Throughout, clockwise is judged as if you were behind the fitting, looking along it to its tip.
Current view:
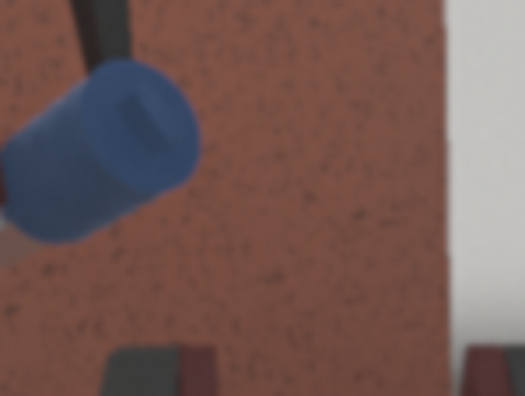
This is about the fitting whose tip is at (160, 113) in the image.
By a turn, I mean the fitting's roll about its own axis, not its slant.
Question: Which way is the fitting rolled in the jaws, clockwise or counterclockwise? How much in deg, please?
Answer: Clockwise, 27°

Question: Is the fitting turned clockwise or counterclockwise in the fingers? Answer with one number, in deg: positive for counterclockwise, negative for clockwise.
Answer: -27
